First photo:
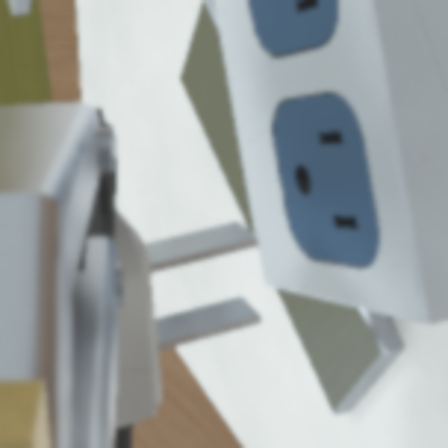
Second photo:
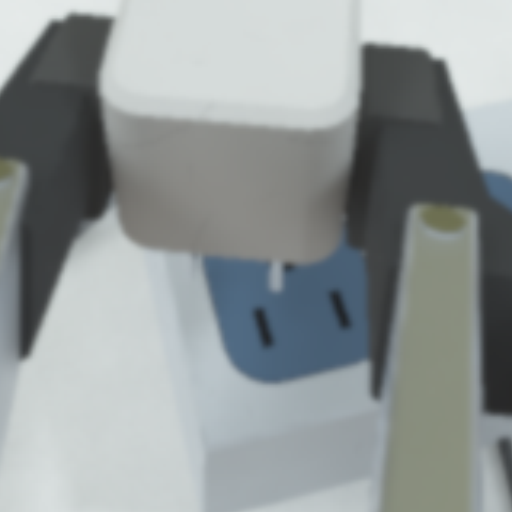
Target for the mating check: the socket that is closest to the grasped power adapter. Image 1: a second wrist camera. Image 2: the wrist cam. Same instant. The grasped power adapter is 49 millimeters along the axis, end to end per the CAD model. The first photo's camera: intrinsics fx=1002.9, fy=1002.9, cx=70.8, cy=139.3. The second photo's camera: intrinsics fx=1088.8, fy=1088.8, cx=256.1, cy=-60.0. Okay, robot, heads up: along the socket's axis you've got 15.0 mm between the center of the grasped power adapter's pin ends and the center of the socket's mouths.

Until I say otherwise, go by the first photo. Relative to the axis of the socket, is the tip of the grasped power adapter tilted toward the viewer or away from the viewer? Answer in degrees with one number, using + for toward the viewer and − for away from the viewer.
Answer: 1.0
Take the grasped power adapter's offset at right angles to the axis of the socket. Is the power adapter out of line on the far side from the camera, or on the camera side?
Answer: On the far side from the camera, 3 mm.
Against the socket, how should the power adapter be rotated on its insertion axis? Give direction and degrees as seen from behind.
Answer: Anticlockwise 20.7°
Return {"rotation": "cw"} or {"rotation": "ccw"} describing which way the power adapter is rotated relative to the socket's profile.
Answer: {"rotation": "cw"}
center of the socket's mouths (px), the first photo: (321, 180)
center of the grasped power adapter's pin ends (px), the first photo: (236, 256)
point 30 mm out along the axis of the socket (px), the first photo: (138, 217)
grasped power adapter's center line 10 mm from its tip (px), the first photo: (175, 272)
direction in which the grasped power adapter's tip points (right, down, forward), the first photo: [0.95, -0.20, 0.24]
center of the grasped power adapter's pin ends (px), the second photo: (238, 238)
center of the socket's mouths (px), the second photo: (292, 289)
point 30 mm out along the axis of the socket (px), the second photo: (306, 180)
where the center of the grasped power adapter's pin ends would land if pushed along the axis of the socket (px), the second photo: (235, 289)
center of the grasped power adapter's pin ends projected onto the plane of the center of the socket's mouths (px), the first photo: (324, 237)
